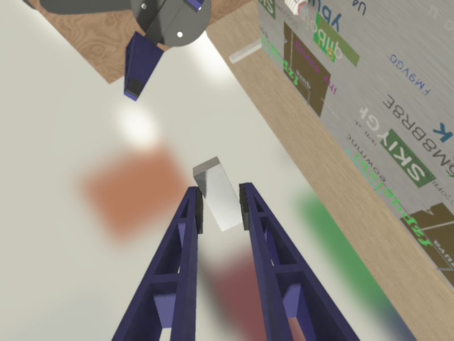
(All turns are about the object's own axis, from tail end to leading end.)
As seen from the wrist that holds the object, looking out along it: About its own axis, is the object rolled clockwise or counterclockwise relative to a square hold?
counterclockwise
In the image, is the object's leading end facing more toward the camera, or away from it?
away
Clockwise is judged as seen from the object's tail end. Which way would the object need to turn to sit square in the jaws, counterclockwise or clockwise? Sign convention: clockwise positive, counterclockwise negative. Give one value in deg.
21
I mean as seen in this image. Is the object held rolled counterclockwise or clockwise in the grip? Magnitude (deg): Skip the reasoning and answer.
counterclockwise, 21°
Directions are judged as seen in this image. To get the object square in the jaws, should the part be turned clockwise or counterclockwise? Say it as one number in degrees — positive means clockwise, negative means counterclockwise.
21
